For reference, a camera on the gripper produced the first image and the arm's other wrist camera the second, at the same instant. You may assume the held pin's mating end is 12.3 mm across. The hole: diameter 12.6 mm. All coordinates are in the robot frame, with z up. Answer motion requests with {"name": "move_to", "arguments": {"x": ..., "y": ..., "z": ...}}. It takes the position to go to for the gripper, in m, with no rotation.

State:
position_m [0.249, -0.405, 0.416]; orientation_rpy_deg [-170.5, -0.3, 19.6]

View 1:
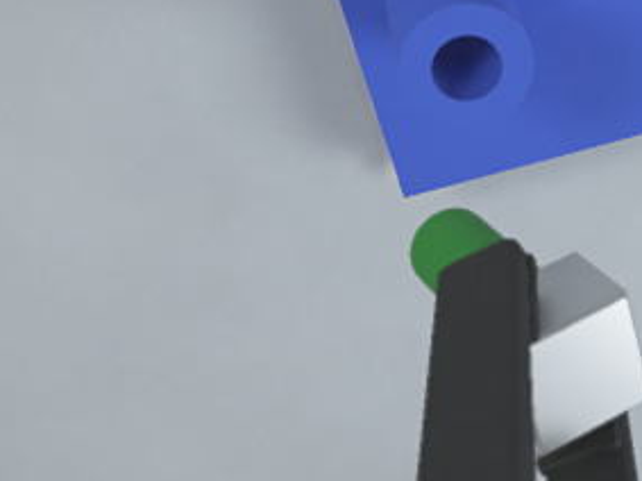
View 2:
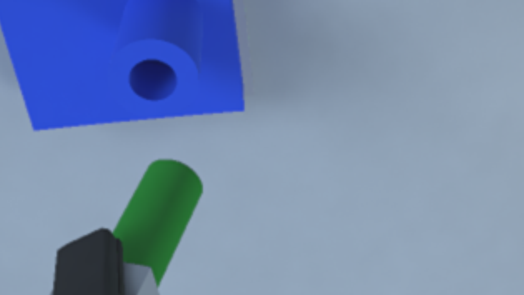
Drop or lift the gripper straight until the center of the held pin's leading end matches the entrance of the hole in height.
{"name": "move_to", "arguments": {"x": 0.249, "y": -0.405, "z": 0.370}}
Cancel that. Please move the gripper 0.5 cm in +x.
{"name": "move_to", "arguments": {"x": 0.254, "y": -0.405, "z": 0.416}}
